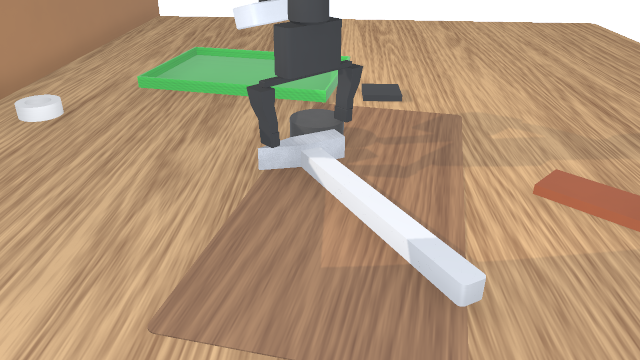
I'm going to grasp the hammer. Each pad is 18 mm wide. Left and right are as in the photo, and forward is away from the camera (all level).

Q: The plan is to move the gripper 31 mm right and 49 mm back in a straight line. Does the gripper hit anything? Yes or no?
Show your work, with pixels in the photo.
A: Path of the gripper's tip: (308, 131) to (338, 149)
Height above the table: 29 mm to 29 mm
Nothing is in the way.
Answer: No
